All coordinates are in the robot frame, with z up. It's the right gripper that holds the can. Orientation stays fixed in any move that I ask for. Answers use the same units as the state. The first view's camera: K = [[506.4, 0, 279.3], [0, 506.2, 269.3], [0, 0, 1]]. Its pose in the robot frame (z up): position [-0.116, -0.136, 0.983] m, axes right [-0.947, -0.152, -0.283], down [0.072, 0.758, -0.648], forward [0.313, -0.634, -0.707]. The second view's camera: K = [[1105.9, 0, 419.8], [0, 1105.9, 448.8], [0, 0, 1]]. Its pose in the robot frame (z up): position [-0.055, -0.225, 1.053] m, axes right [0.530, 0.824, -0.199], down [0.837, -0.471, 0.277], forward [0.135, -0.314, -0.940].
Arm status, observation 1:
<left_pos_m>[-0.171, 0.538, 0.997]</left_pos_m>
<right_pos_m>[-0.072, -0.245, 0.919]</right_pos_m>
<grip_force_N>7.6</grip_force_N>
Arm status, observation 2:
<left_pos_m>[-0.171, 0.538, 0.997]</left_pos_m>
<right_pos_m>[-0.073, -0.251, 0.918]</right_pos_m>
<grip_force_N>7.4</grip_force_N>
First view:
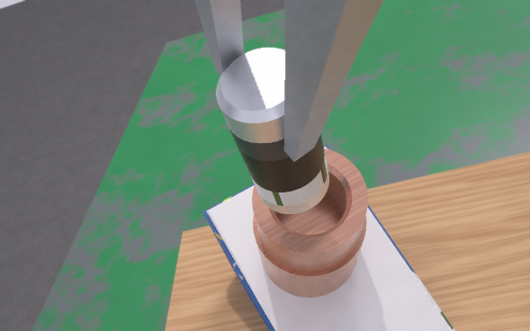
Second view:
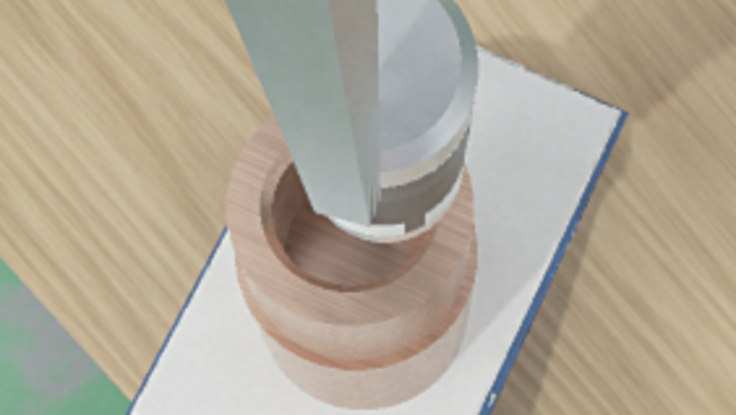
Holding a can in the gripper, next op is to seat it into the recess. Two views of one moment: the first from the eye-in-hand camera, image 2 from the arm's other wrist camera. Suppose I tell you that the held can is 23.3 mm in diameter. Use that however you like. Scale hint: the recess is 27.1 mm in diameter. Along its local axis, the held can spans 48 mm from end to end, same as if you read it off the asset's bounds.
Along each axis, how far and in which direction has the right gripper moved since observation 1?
[-0.001, -0.006, -0.001]

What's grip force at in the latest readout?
7.4 N
